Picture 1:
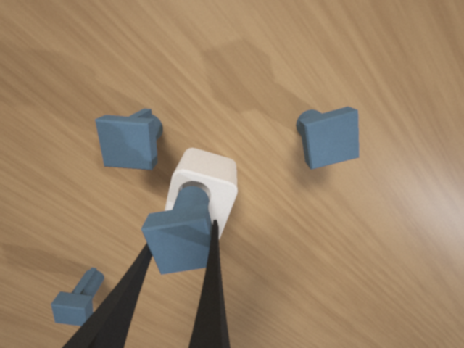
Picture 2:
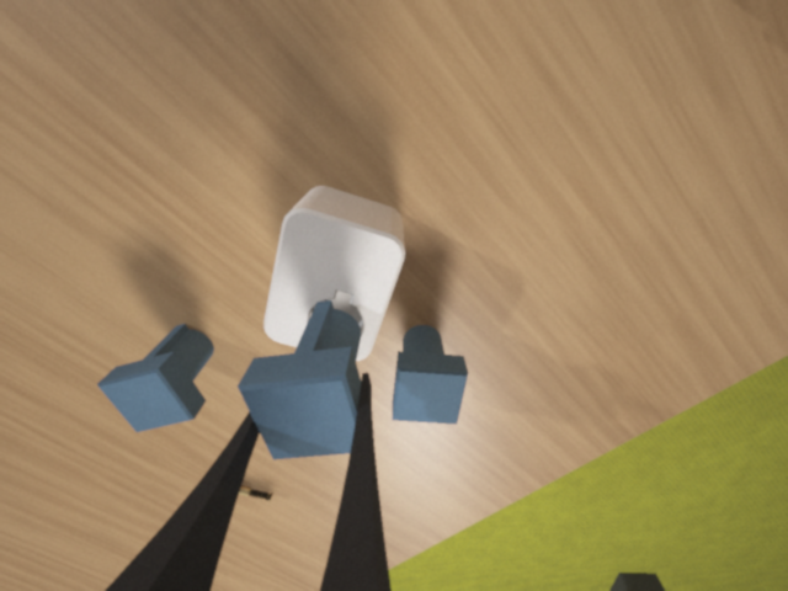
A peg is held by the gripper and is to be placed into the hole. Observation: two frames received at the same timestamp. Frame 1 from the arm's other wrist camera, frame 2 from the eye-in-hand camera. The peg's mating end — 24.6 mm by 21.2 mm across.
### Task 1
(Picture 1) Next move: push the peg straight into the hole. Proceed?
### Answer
No. Swing the peg's back end 2.7° to the far side, pivoting on its tip. Roll it 27.3° clockwise, as seen from its back end. Then slide it straight in.
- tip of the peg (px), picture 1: (192, 200)
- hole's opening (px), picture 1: (194, 195)
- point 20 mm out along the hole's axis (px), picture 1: (189, 213)
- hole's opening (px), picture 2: (335, 324)
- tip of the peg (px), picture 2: (333, 332)
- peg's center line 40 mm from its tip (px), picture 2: (308, 411)
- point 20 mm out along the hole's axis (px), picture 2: (327, 353)
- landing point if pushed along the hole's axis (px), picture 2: (335, 324)
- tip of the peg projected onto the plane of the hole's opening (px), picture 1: (194, 195)
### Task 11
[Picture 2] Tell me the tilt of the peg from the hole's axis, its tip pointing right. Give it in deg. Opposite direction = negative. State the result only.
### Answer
1.5
